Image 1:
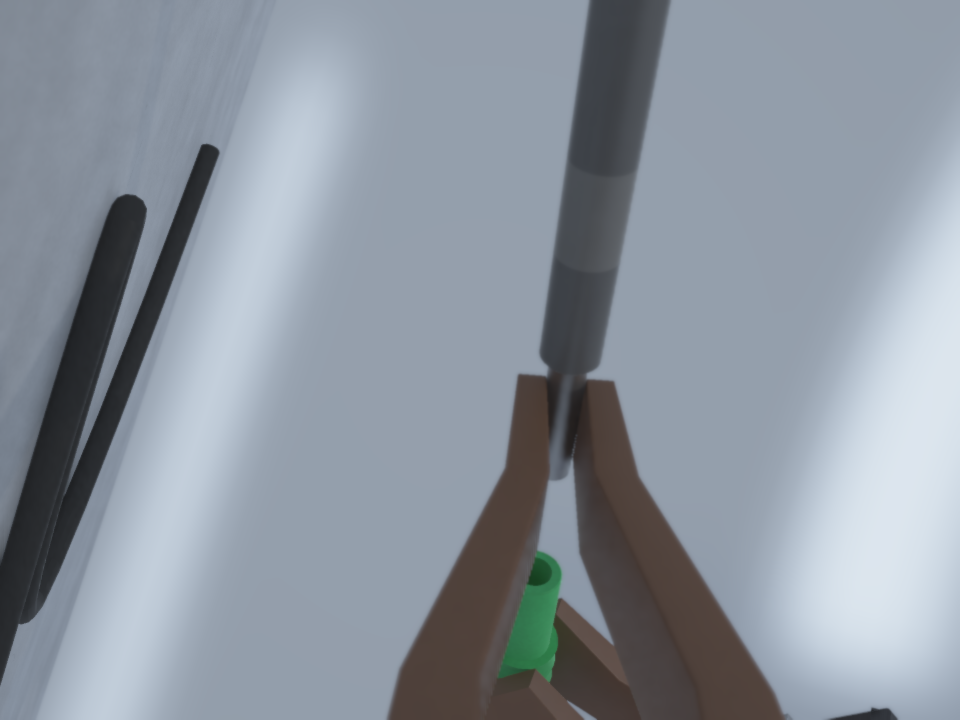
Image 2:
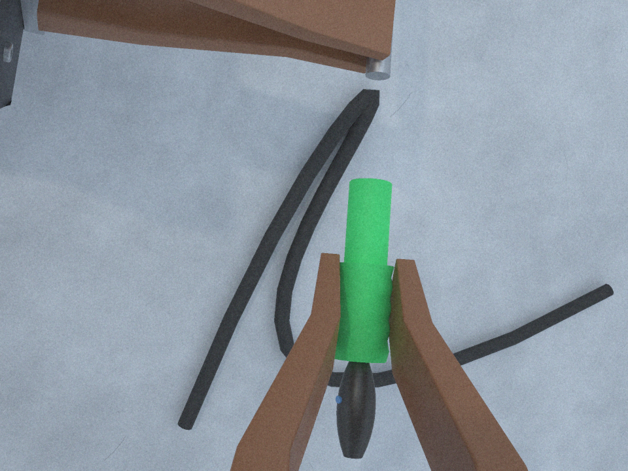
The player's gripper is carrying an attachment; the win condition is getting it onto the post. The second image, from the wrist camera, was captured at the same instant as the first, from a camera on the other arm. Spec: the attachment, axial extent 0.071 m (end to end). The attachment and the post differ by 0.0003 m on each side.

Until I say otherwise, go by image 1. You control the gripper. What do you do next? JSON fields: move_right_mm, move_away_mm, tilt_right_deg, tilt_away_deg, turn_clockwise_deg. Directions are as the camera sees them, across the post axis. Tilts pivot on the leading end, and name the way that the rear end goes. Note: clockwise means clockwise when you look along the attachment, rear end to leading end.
{"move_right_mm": 0.0, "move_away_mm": 0.0, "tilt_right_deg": 0, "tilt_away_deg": 0, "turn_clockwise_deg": 0}
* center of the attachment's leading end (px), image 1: (533, 571)
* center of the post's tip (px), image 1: (551, 467)
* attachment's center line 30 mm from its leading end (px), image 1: (519, 659)
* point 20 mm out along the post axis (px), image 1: (539, 540)
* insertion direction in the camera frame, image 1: [0.07, -0.77, -0.64]
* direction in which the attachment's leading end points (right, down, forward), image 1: [0.07, -0.77, -0.64]
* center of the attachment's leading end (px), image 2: (370, 182)
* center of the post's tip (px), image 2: (377, 76)
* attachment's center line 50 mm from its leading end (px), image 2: (358, 371)
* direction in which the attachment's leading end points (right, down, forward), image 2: [0.07, -0.99, 0.11]
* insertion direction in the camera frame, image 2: [0.07, -0.99, 0.11]
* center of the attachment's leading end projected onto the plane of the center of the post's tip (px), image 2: (377, 76)
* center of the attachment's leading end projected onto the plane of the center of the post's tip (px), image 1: (551, 467)
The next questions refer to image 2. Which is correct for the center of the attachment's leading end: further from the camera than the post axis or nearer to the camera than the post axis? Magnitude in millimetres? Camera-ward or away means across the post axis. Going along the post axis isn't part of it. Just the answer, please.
0 mm
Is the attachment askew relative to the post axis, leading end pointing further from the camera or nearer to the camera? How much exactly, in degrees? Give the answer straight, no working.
0 deg
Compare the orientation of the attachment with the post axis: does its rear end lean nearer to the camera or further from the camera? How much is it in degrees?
0 deg
